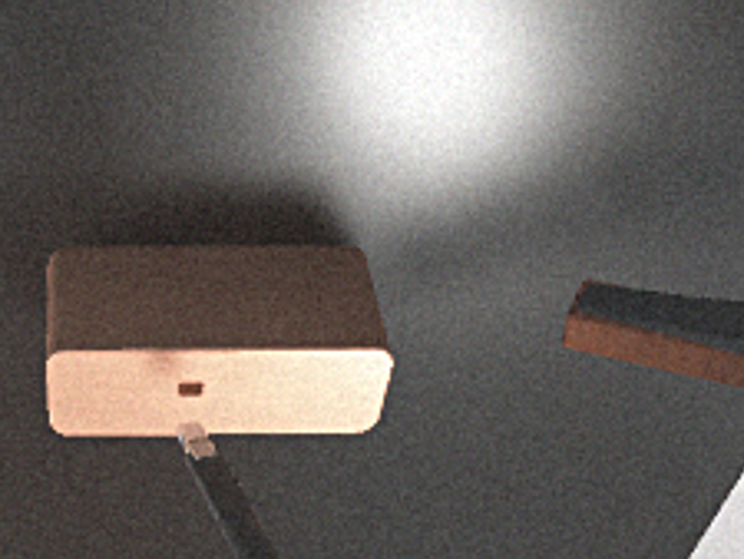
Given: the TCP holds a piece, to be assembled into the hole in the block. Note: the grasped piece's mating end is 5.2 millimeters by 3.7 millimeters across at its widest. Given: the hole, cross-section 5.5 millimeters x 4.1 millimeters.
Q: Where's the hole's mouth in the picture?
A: [191, 389]
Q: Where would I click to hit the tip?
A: [188, 429]
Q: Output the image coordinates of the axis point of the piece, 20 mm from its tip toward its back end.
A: [221, 489]
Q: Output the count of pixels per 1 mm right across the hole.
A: 4.7
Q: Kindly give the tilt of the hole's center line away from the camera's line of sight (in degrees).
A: 43
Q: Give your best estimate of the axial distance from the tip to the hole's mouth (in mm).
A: 12.0
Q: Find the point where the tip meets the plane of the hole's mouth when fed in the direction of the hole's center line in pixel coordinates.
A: [185, 389]
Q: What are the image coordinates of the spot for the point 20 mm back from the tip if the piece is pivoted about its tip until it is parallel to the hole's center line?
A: [195, 501]
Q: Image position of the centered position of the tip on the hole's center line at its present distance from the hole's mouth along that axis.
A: [194, 428]
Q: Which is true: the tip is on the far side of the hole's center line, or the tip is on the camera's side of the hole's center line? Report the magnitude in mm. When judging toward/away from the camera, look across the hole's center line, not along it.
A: 0.0 mm
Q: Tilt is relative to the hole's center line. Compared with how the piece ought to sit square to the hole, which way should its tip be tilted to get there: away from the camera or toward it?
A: Toward it
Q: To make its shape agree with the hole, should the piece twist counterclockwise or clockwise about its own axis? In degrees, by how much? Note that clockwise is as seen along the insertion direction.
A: Unclear from this view: probably between 35 degrees clockwise and 7 degrees counterclockwise. A closer look or another angle would help.
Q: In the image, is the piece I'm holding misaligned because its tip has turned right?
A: No
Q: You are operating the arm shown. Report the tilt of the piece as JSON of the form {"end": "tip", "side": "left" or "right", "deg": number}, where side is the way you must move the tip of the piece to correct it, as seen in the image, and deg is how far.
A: {"end": "tip", "side": "right", "deg": 15}
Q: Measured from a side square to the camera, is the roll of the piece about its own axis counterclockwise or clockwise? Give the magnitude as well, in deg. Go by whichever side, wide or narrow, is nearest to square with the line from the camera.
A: Unclear from this view: somewhere between 33 degrees clockwise and 9 degrees counterclockwise. I'd look again from closer, or from another side.
